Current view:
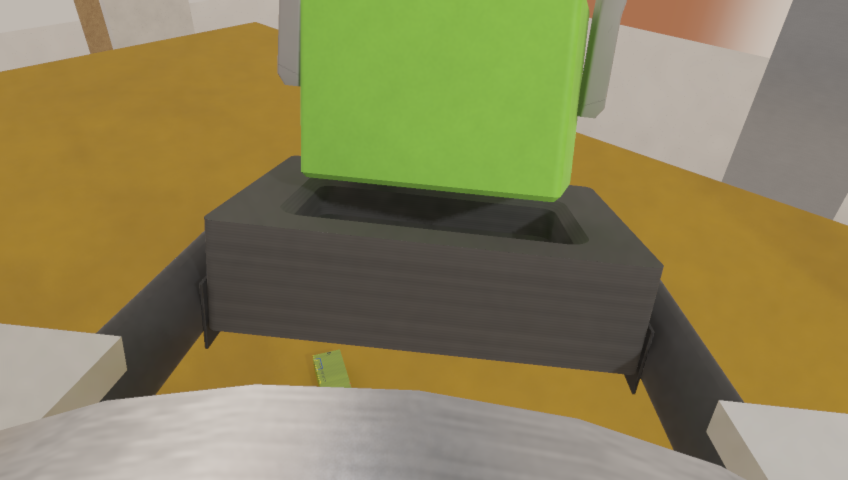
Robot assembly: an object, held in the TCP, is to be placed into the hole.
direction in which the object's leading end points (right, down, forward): [-0.06, 0.97, 0.24]

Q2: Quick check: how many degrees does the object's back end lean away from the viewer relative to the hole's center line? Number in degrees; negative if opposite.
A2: 6

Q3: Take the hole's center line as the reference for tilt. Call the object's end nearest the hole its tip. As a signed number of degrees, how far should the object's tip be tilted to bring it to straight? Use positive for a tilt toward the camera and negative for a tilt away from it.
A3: -6°
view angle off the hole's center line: 74°

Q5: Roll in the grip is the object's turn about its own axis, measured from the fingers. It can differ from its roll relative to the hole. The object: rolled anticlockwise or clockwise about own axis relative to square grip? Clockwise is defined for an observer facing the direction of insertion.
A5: clockwise
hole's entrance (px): (436, 205)

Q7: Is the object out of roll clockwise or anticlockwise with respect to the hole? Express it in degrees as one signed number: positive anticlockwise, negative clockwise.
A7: -16

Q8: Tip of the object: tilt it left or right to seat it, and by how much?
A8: Left by 3°
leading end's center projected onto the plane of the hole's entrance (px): (436, 204)

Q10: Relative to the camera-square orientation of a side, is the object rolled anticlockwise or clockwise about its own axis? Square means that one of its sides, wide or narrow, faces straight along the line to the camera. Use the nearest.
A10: clockwise
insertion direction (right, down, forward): [-0.10, 0.93, 0.34]
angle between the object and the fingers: 3°
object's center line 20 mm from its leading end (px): (445, 77)

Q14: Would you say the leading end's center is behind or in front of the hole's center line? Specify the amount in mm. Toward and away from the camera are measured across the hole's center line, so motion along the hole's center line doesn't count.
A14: behind, 0.6 mm
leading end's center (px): (439, 182)
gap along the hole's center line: 4.6 mm
